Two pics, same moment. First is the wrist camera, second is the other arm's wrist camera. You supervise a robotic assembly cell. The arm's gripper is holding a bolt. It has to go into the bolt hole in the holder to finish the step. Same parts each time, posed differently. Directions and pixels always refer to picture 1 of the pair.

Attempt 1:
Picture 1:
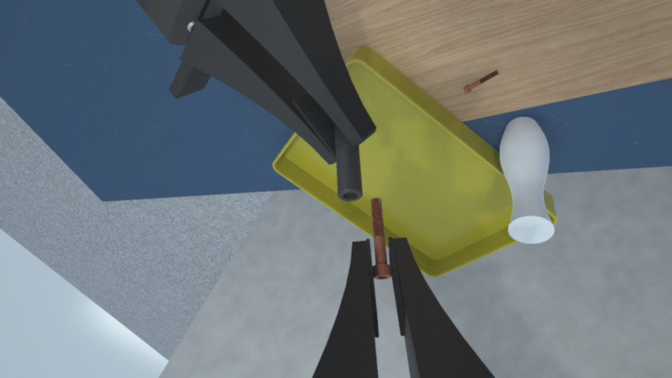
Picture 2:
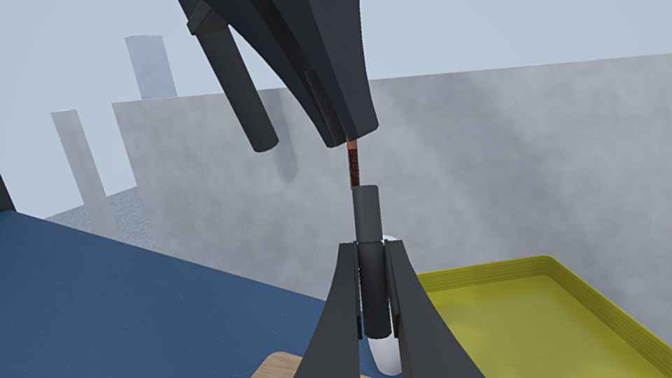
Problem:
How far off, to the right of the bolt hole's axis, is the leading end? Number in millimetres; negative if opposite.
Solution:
9.1
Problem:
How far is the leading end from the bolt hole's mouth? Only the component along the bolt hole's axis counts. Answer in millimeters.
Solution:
0.2 mm

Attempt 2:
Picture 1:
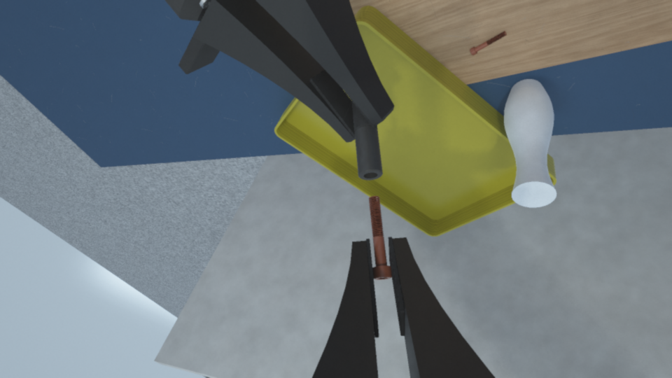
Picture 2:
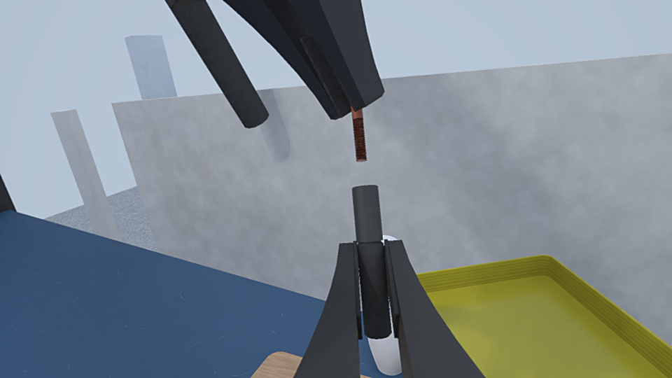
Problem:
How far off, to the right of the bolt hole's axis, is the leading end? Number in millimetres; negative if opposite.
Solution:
0.4
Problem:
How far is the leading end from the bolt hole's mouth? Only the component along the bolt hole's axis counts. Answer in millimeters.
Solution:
8.8 mm
